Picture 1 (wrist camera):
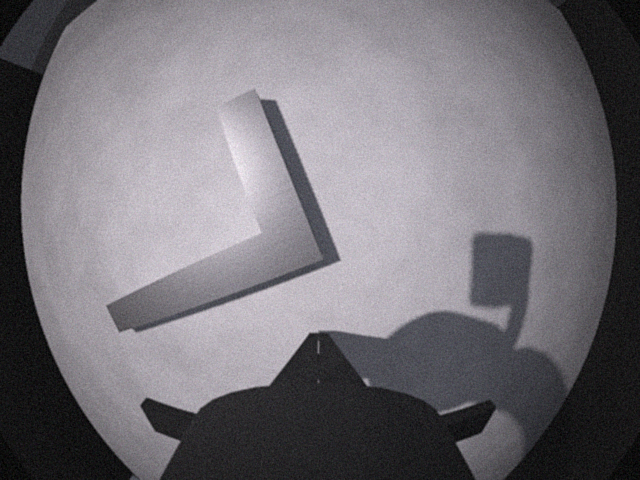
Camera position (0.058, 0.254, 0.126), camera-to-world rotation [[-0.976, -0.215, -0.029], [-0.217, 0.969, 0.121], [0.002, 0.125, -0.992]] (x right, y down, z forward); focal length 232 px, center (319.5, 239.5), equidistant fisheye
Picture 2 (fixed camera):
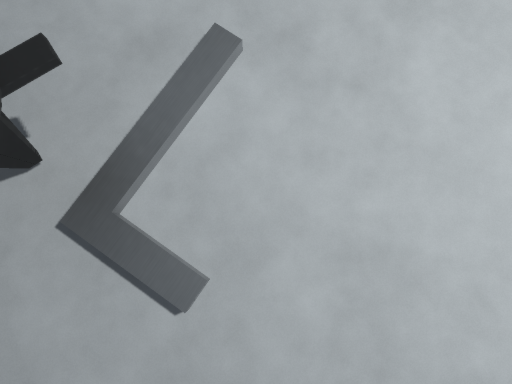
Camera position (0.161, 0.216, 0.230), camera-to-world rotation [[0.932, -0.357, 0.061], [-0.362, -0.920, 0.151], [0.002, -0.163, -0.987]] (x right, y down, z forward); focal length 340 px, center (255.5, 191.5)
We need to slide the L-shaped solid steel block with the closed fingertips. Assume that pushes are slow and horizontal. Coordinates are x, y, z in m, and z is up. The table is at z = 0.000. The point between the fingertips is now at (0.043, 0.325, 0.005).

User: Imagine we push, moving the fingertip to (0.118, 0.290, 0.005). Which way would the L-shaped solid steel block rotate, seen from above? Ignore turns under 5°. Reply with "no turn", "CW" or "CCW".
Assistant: no turn
